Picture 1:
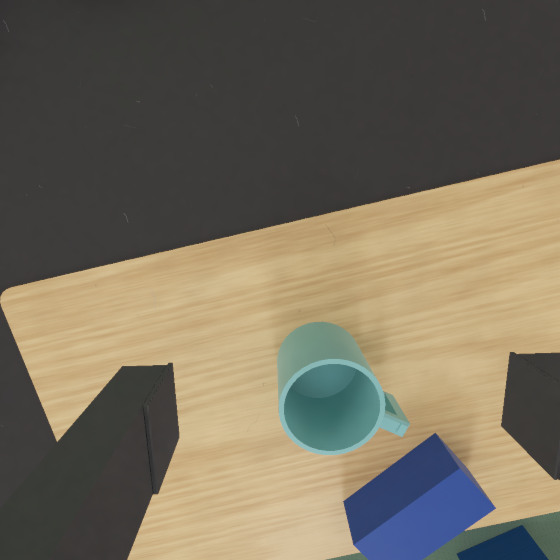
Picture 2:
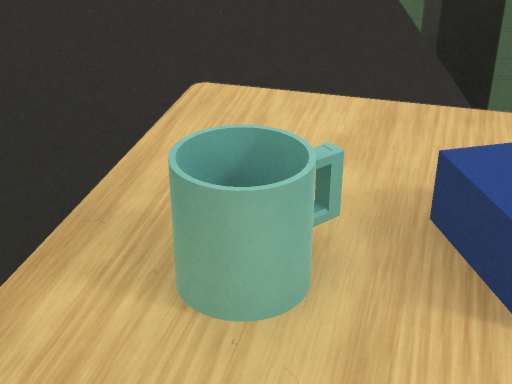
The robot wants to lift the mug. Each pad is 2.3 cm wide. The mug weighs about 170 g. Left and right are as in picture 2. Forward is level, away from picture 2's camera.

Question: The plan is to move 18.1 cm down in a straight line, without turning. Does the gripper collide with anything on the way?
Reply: No.
